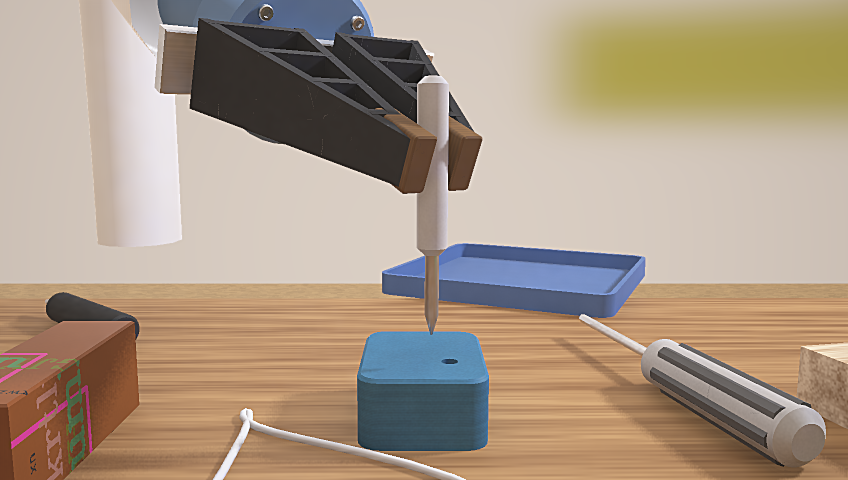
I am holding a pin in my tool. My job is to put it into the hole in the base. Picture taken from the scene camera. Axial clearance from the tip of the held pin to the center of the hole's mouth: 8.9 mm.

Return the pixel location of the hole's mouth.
(449, 361)
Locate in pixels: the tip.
(431, 334)
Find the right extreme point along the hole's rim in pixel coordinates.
(458, 361)
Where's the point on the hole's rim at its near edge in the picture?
(449, 364)
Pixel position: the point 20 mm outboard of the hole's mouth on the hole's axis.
(450, 292)
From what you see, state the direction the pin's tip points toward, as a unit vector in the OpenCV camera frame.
[0.00, 0.99, 0.15]
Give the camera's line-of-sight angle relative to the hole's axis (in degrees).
72°
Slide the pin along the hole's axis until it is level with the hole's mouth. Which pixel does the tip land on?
(431, 365)
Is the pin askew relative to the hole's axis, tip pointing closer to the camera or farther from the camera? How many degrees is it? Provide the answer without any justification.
0°
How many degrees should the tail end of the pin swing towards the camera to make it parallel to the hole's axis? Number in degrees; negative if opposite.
0
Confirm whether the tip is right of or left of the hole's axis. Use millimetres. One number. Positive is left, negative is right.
+5.2
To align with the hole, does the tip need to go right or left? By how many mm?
right, 5.2 mm
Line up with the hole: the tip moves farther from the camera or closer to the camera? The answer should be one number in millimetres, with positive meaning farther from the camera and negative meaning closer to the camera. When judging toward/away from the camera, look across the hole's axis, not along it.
+4.0
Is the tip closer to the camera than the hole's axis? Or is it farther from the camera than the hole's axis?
closer
